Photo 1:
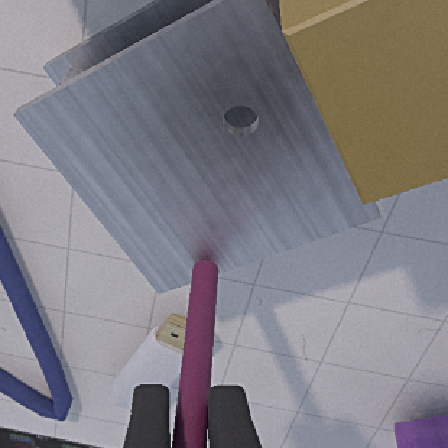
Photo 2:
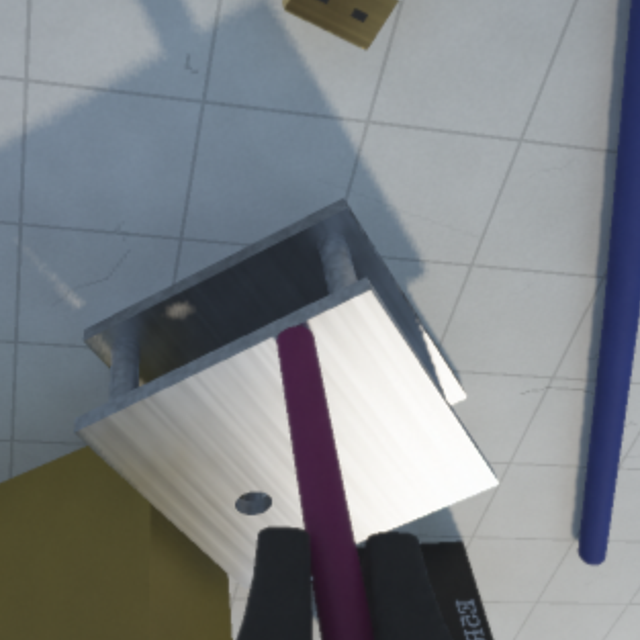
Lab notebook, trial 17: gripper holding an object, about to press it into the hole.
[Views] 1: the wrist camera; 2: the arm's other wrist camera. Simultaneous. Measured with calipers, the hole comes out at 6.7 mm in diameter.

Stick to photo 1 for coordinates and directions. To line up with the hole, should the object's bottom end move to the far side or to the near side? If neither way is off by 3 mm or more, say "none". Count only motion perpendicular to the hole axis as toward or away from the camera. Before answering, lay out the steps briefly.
Photo 1: tip at [205, 270], hole at [240, 121]
Photo 2: tip at [295, 340], hole at [253, 503]
Let g be the gap along the axis, d the offset away from photo 1's camera, and s the offset to the right in photo 1
s ≈ -4.9 mm
In photo 1 it looks 33.7 mm out along the axis: 0.51 g + 0.86 d + 0.03 s = 33.7
In photo 2 it looks -23.0 mm out along the axis: 0.8 g - 0.6 d - 0.06 s = -23.0
Solving: g = 0.3 mm, d = 39.2 mm
So: Near side
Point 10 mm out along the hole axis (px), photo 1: [239, 150]
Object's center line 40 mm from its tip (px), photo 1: [190, 430]
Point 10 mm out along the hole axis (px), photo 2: [258, 552]
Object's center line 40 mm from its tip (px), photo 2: [336, 574]
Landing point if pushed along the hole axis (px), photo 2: [295, 339]
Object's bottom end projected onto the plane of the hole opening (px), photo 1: [205, 269]
